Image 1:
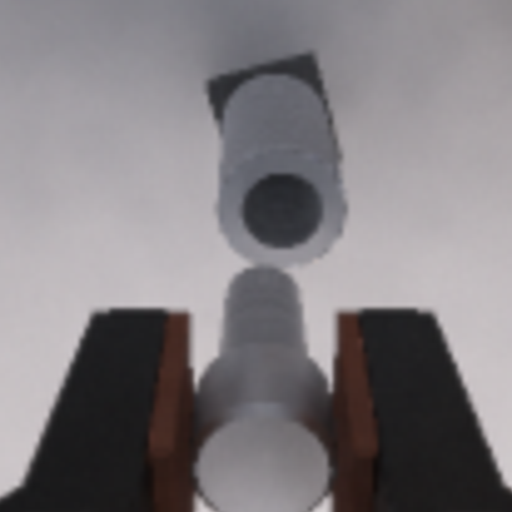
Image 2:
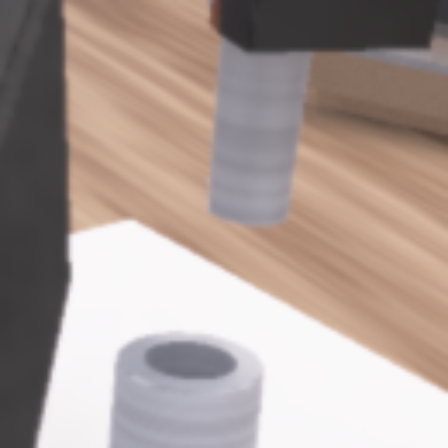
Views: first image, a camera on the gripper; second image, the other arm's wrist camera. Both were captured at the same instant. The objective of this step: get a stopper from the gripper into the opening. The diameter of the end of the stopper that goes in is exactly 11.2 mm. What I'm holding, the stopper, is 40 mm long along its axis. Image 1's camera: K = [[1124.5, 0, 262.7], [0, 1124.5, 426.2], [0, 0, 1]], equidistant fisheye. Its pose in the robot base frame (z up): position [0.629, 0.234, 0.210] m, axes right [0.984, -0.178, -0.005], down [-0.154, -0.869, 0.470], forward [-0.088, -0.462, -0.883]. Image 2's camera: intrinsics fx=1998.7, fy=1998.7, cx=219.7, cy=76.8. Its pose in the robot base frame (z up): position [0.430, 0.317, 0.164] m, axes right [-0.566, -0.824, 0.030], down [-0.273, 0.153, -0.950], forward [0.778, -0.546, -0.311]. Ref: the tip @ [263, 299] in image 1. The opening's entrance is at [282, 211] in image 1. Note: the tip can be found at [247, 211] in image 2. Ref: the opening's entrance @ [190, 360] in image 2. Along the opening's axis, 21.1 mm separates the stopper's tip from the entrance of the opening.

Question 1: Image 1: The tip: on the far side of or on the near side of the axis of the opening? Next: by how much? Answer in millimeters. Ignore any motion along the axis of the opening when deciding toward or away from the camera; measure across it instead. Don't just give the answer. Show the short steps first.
Image 1: tip at [263, 299], opening at [282, 211]
Image 2: tip at [247, 211], opening at [190, 360]
Let g be the gap along the axis, d the offset away from image 1's camera, and s the offset to the right in image 1
s ≈ -3.4 mm
In image 1 it looks 11.6 mm out along the axis: 0.36 g + 0.93 d + 0.03 s = 11.6
In image 2 it looks 19.0 mm out along the axis: 0.92 g + 0.19 d + 0.35 s = 19.0
Solving: g = 21.0 mm, d = 4.4 mm
=> Far side, 4.4 mm
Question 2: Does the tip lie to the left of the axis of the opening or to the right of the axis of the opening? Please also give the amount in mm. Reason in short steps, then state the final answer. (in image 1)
Tip at [263, 299], opening at [282, 211]
Gap along the axis ≈ 21.1 mm
Pushed straight in, it lands at [261, 238]
Its miss has a component of 22.8 px left
Scale that way ≈ 6.7 px/mm
Offset = 22.8 / 6.7 = 3.4 mm
=> Left, 3.4 mm
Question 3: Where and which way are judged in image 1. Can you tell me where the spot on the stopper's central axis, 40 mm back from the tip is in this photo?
[263, 472]
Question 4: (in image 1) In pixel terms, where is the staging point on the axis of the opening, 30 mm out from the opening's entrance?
[289, 298]
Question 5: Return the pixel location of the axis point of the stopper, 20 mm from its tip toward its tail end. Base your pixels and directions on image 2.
[264, 57]
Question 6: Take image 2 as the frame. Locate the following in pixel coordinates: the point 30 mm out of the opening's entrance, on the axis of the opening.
[211, 137]
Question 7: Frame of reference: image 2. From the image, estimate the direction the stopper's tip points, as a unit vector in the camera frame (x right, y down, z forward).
[-0.10, 0.96, 0.27]
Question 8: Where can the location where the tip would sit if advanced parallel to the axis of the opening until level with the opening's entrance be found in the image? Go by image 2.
[232, 366]
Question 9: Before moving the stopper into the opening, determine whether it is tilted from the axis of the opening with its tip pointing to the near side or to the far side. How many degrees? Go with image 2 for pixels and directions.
Far side, 1 deg
